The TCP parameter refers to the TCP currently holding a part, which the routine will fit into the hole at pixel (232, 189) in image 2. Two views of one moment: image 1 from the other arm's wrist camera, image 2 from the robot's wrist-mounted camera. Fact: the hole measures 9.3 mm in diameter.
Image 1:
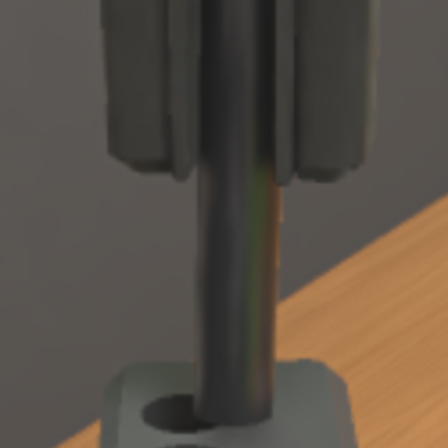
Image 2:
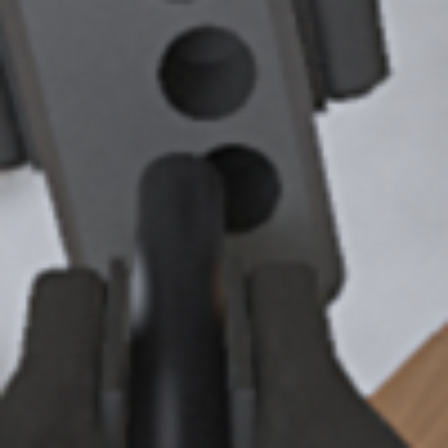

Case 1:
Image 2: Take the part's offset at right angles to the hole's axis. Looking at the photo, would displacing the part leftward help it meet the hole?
No
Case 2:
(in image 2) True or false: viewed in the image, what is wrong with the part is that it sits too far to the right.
False
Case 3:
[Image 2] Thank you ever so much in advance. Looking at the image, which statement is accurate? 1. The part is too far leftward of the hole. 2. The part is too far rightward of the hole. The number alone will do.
1
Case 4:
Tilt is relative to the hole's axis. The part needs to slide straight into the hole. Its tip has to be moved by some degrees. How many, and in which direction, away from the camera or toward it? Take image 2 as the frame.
7 degrees, away from the camera.
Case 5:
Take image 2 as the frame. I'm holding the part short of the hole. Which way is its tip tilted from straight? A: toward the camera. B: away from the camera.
A
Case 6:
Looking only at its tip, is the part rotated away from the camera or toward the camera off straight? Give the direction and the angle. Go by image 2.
Toward the camera, 7°
